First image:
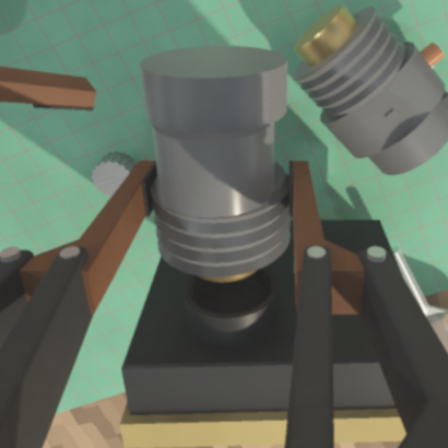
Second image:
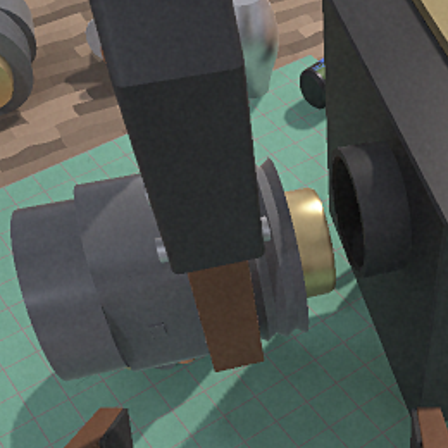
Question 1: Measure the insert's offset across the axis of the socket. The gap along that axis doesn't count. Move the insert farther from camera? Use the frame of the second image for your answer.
No

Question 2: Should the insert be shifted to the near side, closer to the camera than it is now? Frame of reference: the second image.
Yes

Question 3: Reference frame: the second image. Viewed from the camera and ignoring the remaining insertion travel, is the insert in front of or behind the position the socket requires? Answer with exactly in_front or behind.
behind

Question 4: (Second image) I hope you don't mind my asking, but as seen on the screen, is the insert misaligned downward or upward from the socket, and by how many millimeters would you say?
Downward, 5.6 mm

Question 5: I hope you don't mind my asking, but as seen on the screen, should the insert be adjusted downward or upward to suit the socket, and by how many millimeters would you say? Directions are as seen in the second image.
Upward, 5.6 mm

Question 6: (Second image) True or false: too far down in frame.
True
